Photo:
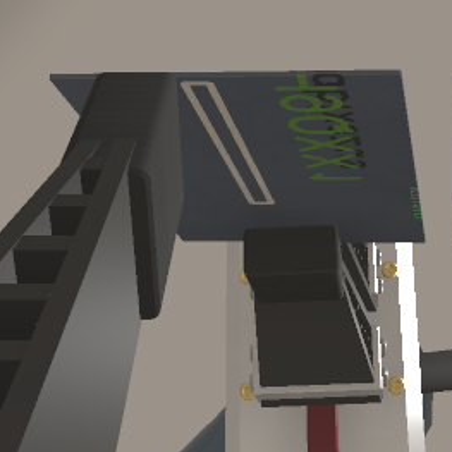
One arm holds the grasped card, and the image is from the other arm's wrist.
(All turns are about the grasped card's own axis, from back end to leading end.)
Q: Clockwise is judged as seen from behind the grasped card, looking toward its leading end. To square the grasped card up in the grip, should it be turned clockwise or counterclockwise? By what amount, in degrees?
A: Clockwise, 4.4°

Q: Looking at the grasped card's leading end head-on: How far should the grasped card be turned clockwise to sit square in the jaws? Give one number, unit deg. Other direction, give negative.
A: -4.4

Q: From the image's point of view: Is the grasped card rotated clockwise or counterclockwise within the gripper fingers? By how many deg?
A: Clockwise, 4.4°
